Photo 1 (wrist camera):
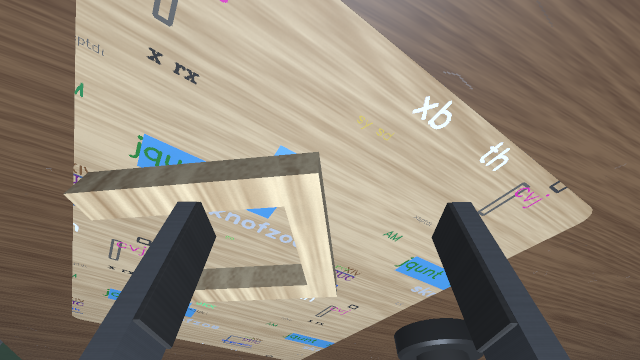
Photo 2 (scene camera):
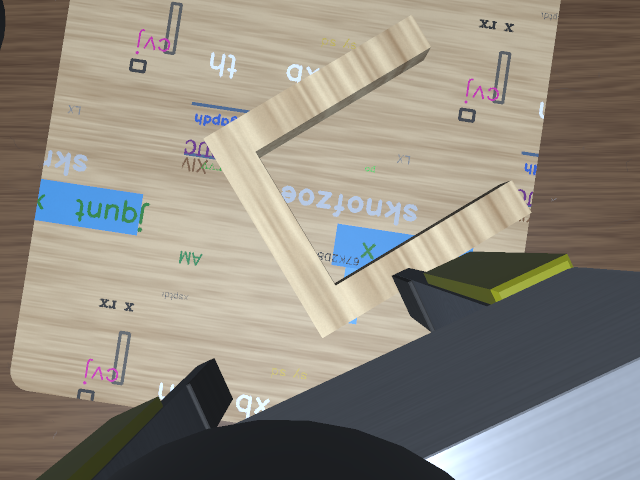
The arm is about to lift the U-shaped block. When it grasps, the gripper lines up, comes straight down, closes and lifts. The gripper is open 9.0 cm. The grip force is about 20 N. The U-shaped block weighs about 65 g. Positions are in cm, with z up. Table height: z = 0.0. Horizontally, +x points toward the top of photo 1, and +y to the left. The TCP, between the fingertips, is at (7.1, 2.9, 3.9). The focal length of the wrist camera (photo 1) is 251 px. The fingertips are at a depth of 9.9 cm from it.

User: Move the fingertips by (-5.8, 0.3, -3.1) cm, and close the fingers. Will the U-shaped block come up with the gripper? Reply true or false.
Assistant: true
